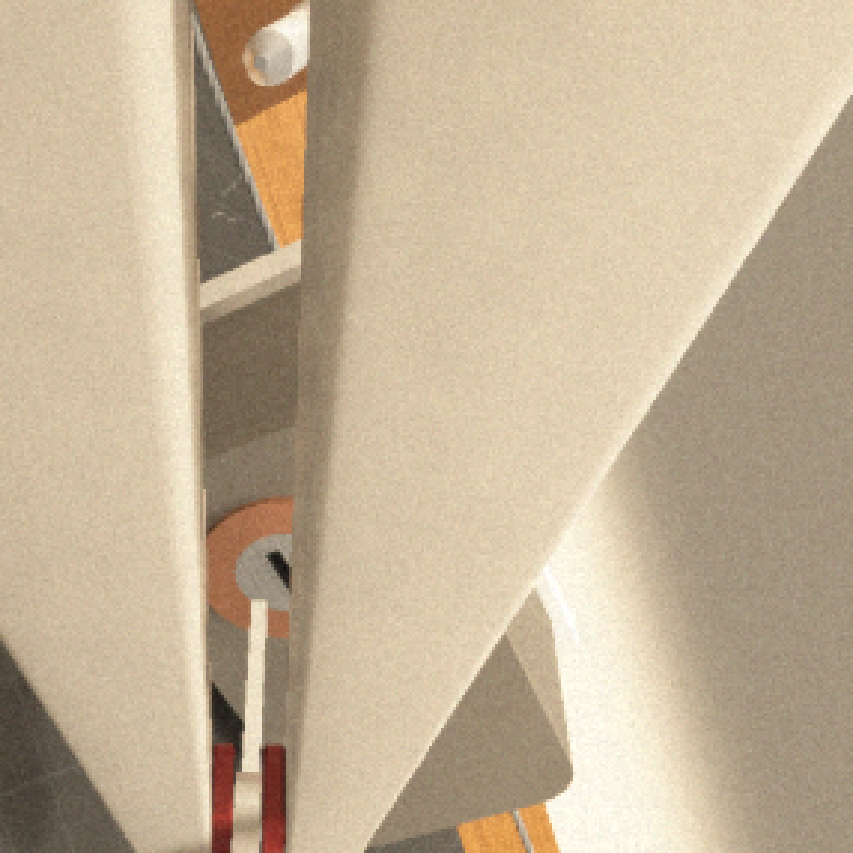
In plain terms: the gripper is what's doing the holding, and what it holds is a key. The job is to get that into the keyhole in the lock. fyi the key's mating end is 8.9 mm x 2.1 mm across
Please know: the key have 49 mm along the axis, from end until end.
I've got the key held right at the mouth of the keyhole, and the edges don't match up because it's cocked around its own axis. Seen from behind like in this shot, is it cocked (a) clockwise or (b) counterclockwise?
a
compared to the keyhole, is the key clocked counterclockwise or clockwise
clockwise
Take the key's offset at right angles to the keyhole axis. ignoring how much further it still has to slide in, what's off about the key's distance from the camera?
it's too close
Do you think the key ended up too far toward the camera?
Yes
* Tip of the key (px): (259, 610)
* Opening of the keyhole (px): (286, 573)
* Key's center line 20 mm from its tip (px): (253, 721)
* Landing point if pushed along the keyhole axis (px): (263, 539)
